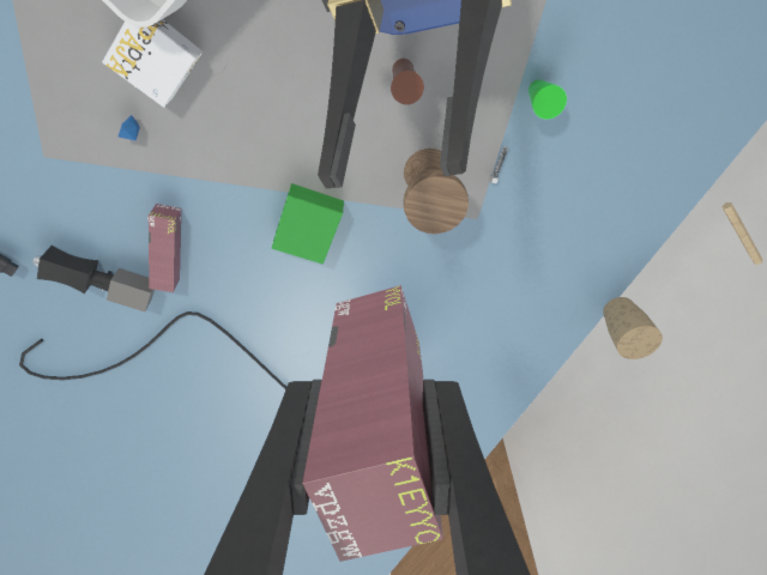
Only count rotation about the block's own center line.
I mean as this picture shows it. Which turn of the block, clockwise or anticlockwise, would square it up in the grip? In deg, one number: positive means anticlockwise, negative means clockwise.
-17

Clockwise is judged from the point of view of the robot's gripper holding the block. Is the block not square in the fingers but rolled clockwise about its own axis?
No

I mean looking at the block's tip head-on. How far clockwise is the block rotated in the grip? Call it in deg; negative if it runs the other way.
17

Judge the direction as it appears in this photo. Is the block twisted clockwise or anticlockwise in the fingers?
Anticlockwise
